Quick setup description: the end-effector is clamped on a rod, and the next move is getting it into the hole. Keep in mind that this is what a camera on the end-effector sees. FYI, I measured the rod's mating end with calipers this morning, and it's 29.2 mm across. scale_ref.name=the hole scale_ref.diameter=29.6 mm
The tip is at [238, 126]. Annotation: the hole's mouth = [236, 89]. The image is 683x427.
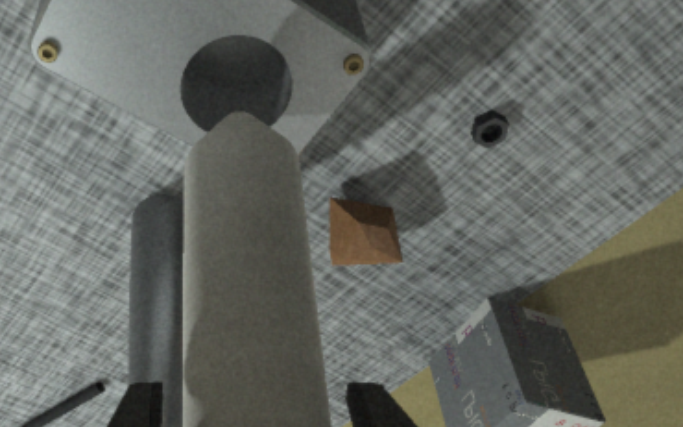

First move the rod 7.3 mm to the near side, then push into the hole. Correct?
Not yet. Tilt the rod's tail end 6° to the near side, pivoting on its tip. Then make that move, and guide it straight in.
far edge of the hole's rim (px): [239, 138]
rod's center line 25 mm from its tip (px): [242, 192]
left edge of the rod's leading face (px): [220, 128]
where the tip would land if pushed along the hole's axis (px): [238, 114]
